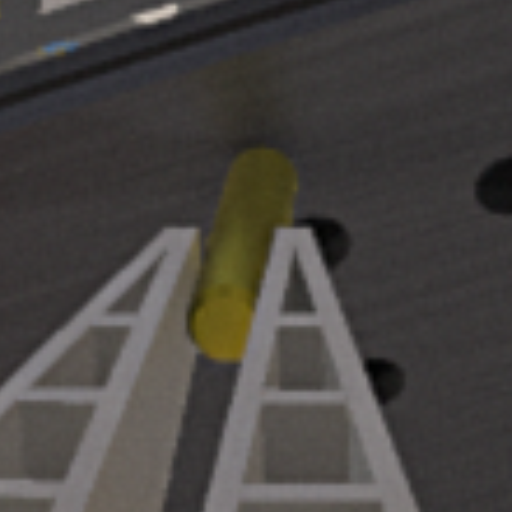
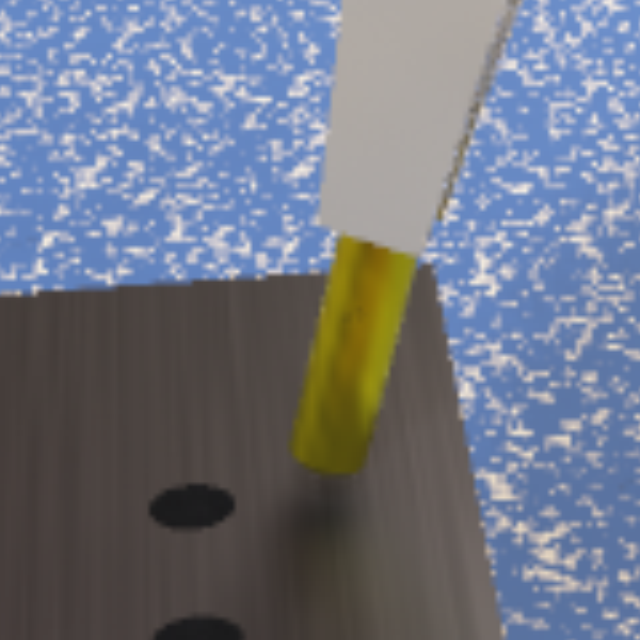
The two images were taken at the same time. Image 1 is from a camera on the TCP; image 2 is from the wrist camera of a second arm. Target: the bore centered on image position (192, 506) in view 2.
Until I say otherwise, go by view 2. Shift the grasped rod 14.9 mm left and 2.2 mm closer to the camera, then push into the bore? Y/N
No. Swing the grasped rod's back end 16.5 degrees left and 3.2 degrees closer to the camera, pivoting on its tip. Then make that move, and slide it straight in.
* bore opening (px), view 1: (315,245)
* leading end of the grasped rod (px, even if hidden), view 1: (263,177)
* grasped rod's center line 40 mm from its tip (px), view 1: (228,318)
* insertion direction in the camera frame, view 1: [-0.13, -0.63, 0.76]
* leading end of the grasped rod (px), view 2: (325,461)
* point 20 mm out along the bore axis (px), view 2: (174,342)
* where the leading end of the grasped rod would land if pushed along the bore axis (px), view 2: (327,485)
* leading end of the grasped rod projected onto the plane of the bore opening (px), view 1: (262,163)
